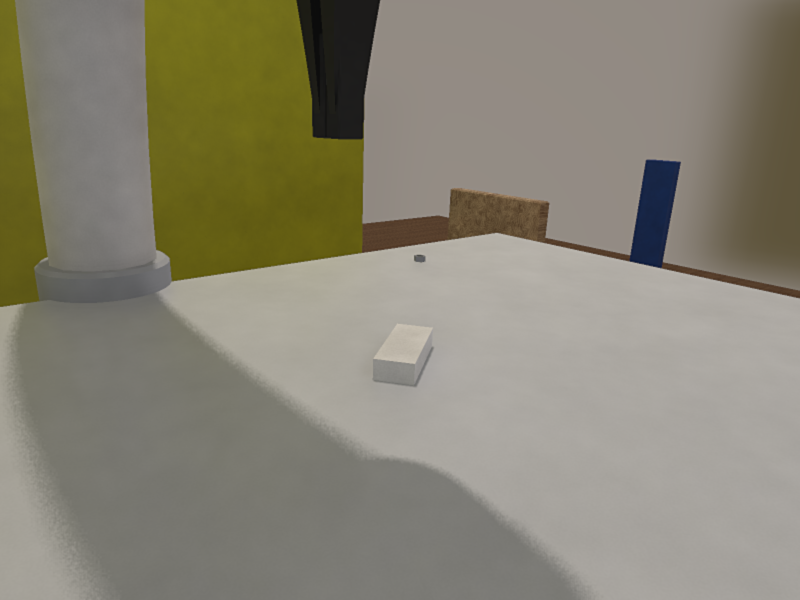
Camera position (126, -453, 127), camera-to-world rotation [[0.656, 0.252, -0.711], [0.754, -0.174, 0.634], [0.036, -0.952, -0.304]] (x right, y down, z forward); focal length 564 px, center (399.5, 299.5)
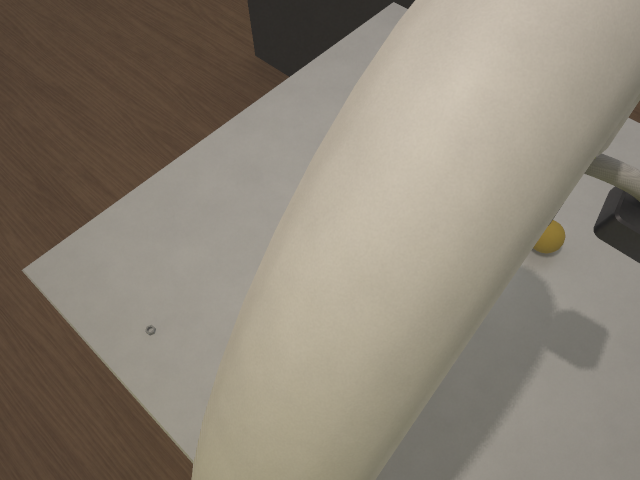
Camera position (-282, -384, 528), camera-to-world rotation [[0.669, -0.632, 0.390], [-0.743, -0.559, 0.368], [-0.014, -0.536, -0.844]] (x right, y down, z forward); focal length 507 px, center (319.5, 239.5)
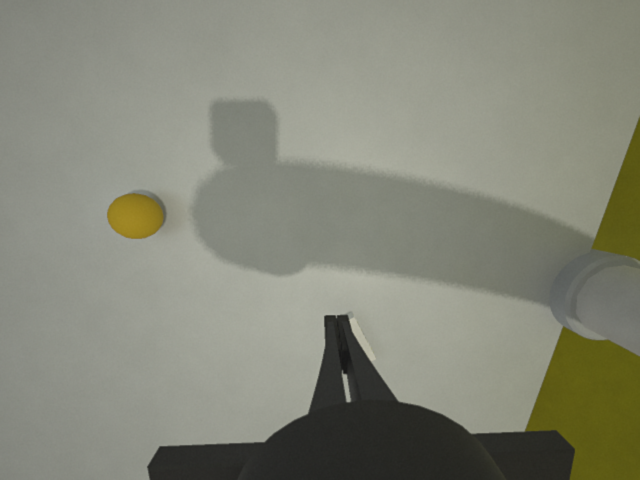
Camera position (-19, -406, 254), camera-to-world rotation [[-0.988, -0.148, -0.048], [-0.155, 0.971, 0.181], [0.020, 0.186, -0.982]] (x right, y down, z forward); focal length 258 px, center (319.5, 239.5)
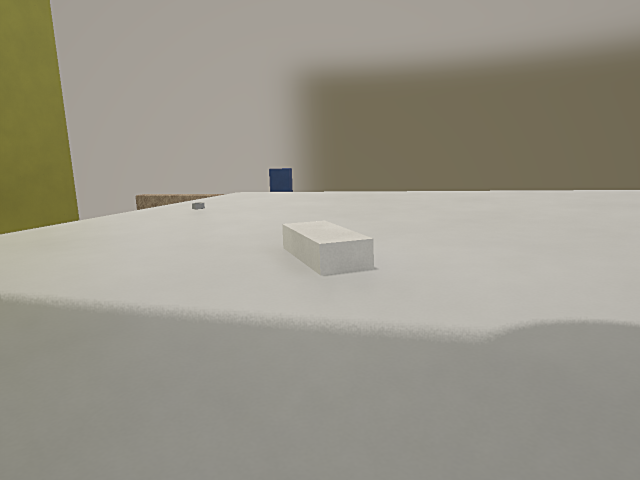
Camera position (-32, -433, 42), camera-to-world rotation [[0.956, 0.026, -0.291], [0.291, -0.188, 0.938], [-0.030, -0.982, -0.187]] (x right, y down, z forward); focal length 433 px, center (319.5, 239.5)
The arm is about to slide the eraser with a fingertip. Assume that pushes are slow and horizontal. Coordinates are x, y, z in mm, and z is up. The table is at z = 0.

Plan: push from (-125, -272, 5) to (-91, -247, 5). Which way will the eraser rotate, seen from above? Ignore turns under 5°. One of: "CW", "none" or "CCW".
CW
